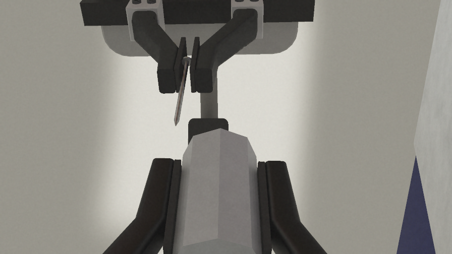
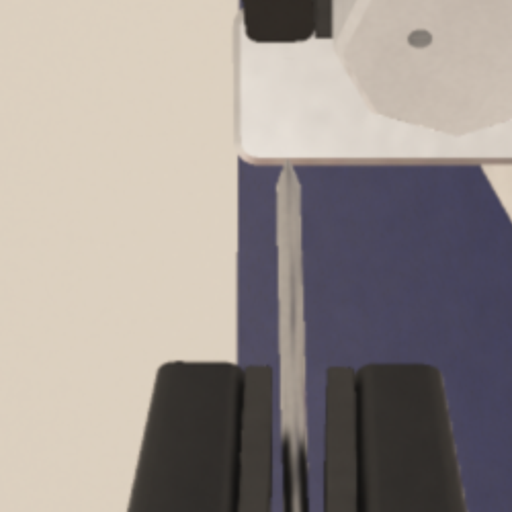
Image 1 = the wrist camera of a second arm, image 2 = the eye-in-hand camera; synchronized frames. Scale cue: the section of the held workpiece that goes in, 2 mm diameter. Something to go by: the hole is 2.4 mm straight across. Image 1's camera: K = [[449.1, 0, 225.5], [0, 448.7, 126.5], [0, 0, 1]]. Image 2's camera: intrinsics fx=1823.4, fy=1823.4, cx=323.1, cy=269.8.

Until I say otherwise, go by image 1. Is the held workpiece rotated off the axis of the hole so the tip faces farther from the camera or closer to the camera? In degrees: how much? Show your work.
Tip at (175, 126)
30 mm back along its center line: (184, 76)
If it were straight, that would be at (182, 79)
The difference has a component of 3.1 px closer to the camera
At about 1.98 px/mm, that's 3.1 / 1.98 = 1.6 mm
Its back end leans asin(1.6 / 30) = 3° that way, so its tip points farther from the camera
Answer: Farther, 3 degrees
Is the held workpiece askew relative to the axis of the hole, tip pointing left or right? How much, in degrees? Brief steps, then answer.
Tip at (175, 126)
30 mm back along its center line: (184, 76)
If it were straight, that would be at (182, 79)
The difference has a component of 1.9 px right
At about 2.42 px/mm, that's 1.9 / 2.42 = 0.8 mm
Its back end leans asin(0.8 / 30) = 2° that way, so its tip points left
Answer: Left, 2 degrees
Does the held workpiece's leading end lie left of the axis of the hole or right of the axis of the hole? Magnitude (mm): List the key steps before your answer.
Tip at (175, 126), hole at (208, 157)
Gap along the axis ≈ 15.6 mm
Pushed straight in, it lands at (171, 155)
Its miss has a component of 36.8 px left
Scale that way ≈ 2.95 px/mm
Offset = 36.8 / 2.95 = 12.5 mm
Answer: Left, 12.5 mm
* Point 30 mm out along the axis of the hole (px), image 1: (211, 103)
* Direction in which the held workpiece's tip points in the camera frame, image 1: [-0.04, 0.69, -0.72]
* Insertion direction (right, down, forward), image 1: [-0.01, 0.65, -0.76]
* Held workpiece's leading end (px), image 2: (287, 160)
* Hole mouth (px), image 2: (420, 38)
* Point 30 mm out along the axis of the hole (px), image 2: (431, 275)
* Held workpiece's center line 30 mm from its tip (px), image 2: (294, 438)
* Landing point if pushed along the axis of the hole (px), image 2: (290, 44)
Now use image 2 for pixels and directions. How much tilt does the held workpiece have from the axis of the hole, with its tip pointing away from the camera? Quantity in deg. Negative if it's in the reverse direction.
-3
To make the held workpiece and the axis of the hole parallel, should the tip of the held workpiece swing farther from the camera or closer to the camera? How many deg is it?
Farther, 3 degrees
